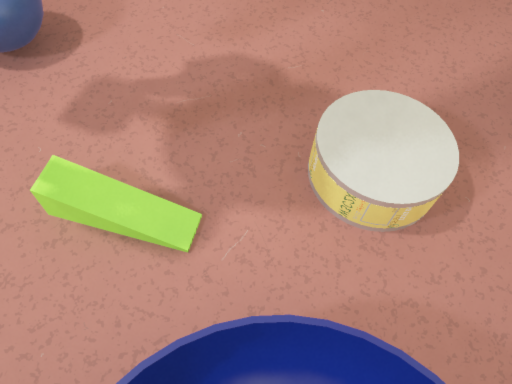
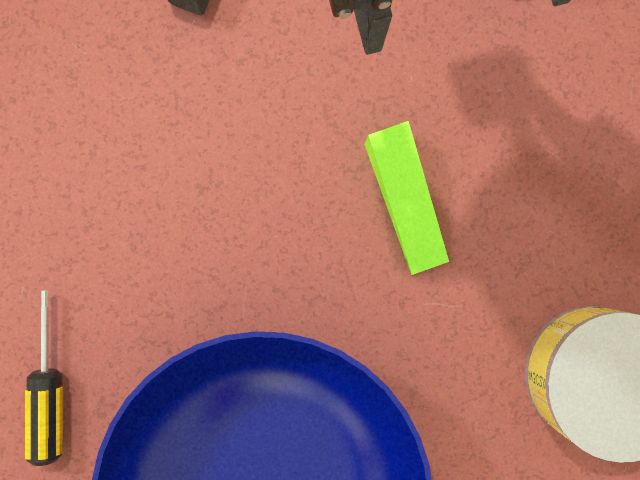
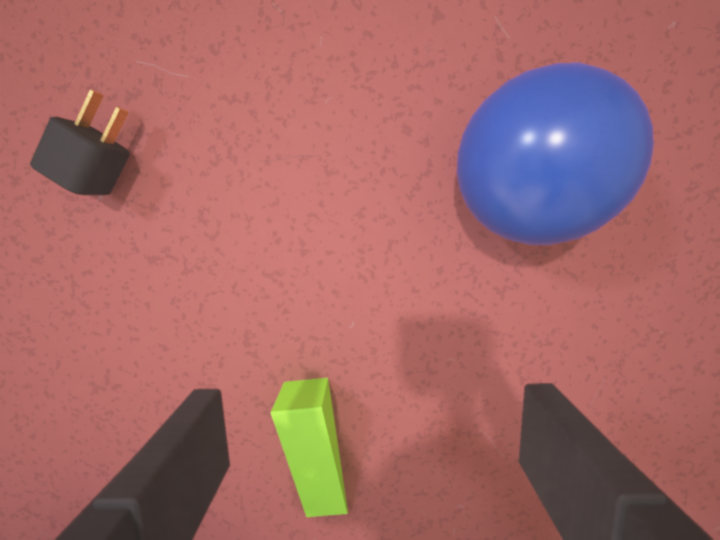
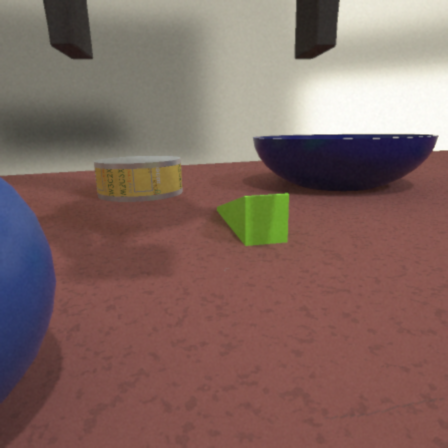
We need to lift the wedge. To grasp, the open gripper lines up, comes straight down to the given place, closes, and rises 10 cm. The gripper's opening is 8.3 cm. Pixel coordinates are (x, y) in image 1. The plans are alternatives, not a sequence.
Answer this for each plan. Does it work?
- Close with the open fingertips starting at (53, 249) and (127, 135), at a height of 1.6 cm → Yes.
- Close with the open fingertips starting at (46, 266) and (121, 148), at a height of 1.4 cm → Yes.
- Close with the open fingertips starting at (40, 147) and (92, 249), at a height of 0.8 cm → Yes.
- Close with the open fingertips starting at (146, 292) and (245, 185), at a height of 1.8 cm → No.
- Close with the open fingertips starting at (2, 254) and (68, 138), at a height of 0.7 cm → Yes.
